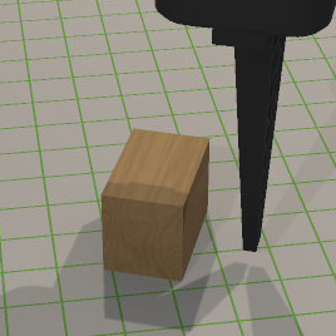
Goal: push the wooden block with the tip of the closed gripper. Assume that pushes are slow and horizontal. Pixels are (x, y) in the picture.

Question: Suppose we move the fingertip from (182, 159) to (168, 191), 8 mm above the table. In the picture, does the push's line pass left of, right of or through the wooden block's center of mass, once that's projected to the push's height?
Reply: Through it

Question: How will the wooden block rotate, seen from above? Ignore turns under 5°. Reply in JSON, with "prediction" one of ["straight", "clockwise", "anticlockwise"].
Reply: {"prediction": "straight"}
